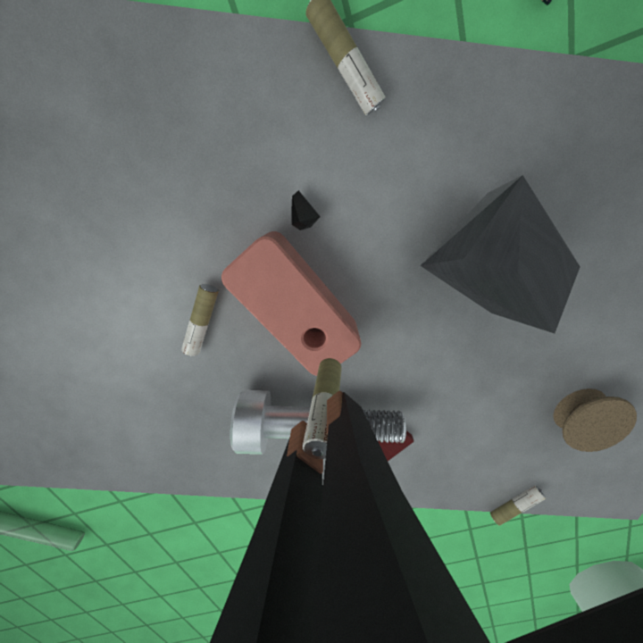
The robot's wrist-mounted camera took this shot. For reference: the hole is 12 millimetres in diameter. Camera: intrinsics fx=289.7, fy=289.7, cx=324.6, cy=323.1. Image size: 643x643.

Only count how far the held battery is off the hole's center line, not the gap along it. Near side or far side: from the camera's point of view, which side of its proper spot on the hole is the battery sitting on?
Far side
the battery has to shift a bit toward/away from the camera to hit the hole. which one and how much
toward, 3 mm
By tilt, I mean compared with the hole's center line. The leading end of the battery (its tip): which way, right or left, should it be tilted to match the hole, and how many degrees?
Left, 6.6°
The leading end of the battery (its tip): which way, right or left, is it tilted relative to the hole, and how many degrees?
Right, 6.6°
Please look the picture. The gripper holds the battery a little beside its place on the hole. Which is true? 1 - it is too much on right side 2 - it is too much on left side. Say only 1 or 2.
1
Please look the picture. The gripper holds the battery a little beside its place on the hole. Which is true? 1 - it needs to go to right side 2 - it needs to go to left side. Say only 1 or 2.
2
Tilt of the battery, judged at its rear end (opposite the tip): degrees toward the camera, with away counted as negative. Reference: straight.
-7.5°
